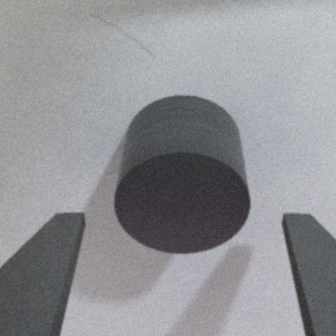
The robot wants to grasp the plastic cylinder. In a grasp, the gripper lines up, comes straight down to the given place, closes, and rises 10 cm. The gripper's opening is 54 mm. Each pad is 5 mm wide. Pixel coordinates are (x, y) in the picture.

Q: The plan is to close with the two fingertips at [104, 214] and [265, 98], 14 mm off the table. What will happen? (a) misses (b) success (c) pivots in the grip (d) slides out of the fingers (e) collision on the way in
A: b
